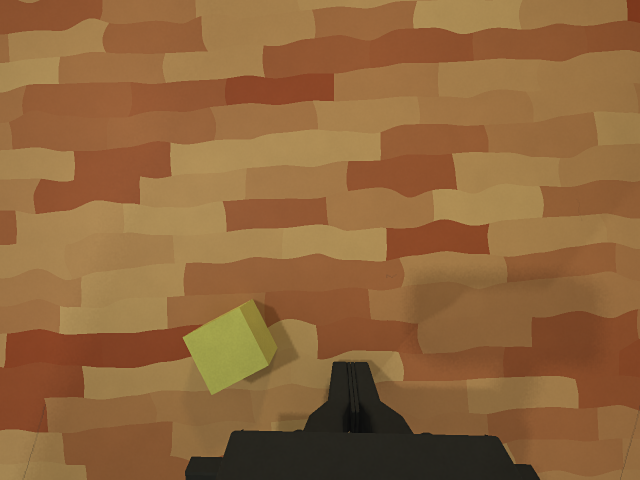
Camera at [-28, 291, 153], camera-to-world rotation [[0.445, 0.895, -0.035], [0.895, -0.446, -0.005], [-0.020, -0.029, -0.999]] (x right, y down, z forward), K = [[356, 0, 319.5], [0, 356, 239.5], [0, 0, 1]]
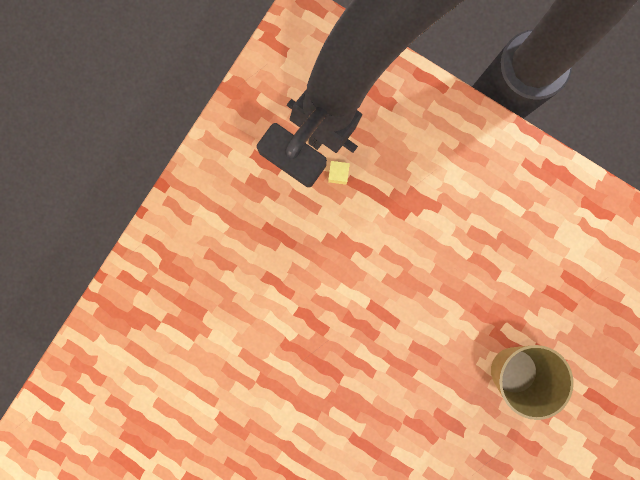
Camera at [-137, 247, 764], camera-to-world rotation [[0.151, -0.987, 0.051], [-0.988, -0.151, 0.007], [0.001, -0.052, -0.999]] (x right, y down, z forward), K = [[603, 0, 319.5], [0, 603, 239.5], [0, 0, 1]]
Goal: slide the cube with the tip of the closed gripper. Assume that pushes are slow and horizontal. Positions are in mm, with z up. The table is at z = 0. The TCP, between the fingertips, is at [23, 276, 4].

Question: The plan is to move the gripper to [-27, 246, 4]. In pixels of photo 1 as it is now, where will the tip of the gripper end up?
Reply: [232, 300]

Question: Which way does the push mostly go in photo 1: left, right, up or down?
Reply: left

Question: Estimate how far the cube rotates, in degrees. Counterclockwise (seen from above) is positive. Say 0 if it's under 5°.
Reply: 63
